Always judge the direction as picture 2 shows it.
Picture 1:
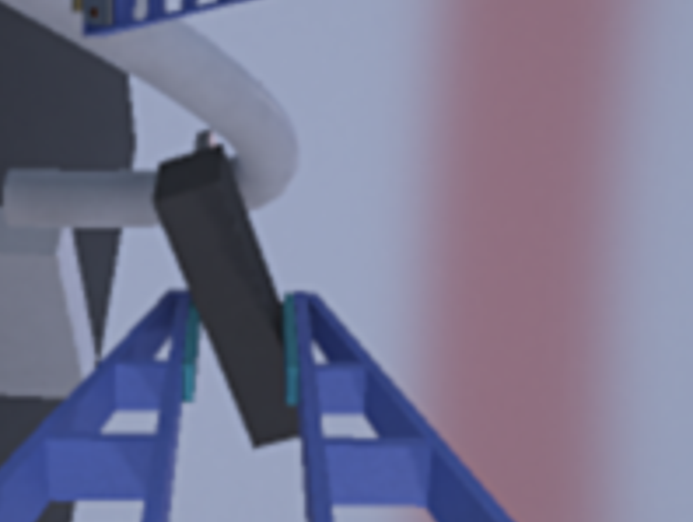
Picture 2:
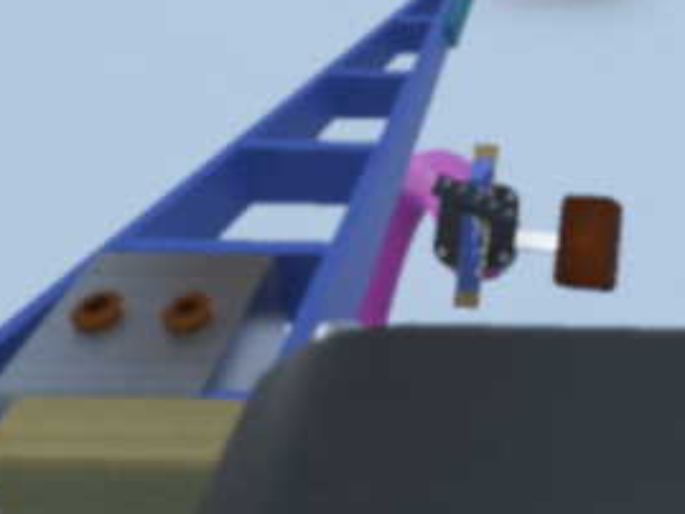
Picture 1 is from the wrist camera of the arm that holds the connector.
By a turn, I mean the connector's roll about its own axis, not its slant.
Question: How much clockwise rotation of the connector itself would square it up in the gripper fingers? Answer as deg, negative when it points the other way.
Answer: -19
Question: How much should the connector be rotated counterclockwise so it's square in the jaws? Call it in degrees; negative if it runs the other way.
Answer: +19
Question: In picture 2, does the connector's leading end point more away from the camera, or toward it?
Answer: Toward
